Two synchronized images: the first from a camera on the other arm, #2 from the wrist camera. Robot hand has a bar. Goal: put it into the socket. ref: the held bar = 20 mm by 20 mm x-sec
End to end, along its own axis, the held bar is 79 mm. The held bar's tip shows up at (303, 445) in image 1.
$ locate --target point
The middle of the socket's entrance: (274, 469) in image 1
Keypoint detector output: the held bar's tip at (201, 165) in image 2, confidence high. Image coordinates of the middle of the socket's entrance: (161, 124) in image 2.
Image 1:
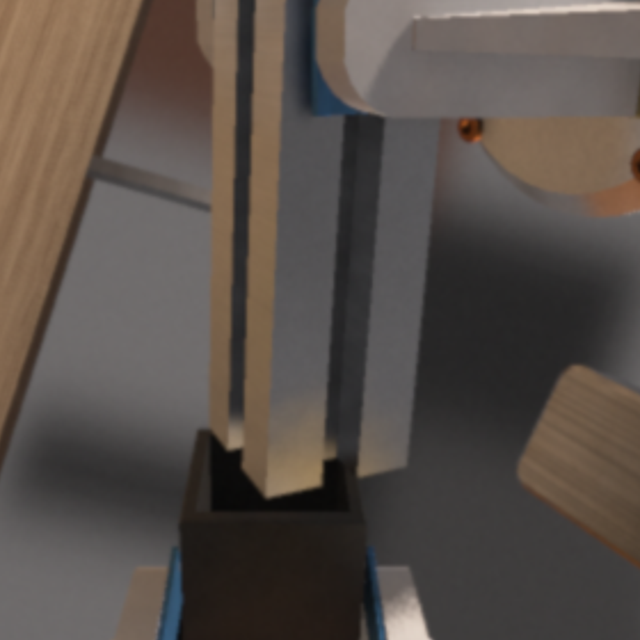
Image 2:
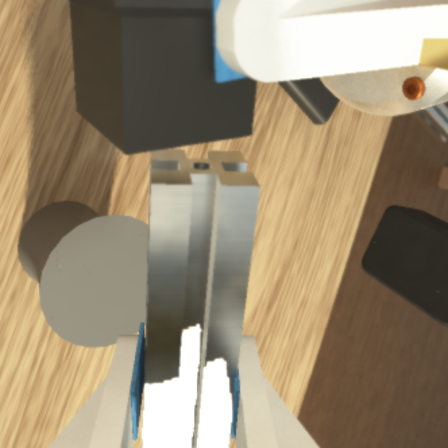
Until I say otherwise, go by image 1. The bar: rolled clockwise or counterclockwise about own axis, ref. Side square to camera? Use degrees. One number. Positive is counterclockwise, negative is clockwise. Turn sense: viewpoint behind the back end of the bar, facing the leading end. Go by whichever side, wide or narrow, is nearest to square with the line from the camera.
27.8
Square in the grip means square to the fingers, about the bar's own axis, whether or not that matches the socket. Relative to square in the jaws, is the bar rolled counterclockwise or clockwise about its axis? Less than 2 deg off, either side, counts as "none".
clockwise
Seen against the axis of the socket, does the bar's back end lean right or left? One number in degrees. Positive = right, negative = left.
1.5
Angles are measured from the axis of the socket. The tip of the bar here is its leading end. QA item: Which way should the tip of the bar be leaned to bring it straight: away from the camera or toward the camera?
The tip should be leaned 2.3° away from the camera.
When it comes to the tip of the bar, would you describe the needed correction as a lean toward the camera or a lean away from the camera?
Away
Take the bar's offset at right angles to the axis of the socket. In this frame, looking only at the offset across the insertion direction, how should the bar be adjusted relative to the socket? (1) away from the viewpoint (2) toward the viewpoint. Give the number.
1
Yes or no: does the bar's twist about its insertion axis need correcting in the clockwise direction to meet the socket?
Yes
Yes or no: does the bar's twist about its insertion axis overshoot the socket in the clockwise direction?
No
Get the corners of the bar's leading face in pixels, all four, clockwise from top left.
(208, 425), (333, 404), (406, 466), (266, 497)
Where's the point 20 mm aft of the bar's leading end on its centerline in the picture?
(311, 305)
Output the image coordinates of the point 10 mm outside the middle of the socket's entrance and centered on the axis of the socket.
(274, 409)
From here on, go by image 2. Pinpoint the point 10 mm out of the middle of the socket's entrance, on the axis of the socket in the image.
(160, 172)
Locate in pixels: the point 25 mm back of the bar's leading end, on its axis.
(193, 272)
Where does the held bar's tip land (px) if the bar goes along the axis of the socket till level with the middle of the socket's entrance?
(203, 126)
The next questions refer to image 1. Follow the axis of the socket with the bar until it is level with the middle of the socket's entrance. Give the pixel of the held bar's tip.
(302, 497)
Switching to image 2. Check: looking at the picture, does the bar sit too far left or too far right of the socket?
Too far right
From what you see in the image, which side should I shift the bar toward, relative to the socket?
The left
